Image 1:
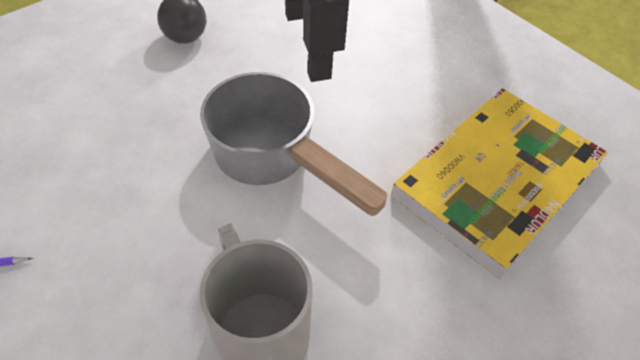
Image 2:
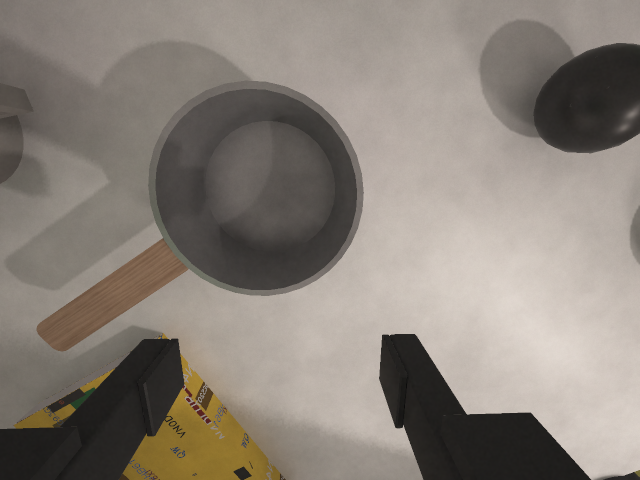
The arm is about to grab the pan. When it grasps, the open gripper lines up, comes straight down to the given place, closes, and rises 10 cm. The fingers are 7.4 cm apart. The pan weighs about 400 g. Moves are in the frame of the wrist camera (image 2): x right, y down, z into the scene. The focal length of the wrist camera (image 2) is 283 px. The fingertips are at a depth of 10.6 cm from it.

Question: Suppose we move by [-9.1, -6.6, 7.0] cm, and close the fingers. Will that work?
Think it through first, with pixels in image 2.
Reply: Open fingertips: [90, 205] and [212, 205]
Their height above the table: 2.7 cm
Way in: clear.
The fingers overlap it by 3.0 cm from their tips.
Width at the pads: 0.6 cm
Once gripped, the pads press on it about 15° from head-on.
Weight: about 400 g
Center of mass: [257, 198], 4.5 cm horizontally from the middle of where it's gripped
The pads can hold that.
Answer: Yes.

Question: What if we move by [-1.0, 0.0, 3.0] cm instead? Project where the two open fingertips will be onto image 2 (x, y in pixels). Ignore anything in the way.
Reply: [192, 334] and [346, 331]

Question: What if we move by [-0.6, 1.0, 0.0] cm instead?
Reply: [165, 387] and [364, 382]

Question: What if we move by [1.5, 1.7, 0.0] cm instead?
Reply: [222, 407] and [420, 401]

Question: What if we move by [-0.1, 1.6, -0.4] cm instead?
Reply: [174, 411] and [380, 405]
